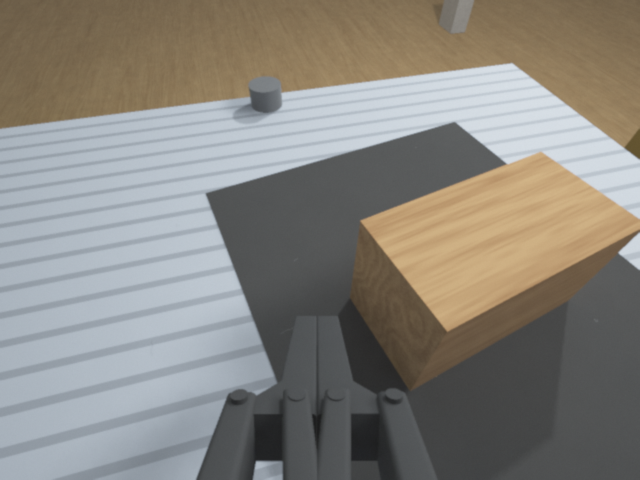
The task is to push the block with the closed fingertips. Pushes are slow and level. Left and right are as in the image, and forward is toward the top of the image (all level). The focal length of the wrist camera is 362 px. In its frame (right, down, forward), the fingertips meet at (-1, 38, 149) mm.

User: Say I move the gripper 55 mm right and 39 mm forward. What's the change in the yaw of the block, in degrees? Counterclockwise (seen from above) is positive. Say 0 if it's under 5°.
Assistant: -8

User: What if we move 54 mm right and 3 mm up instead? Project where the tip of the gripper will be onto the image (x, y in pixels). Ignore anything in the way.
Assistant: (448, 329)

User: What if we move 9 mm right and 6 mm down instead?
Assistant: (338, 338)

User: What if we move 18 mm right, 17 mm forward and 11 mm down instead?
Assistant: (356, 308)

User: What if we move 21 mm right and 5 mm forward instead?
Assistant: (367, 320)

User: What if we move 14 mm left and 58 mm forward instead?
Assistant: (290, 226)

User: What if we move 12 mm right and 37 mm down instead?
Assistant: (341, 365)

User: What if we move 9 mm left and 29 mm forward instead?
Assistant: (297, 274)
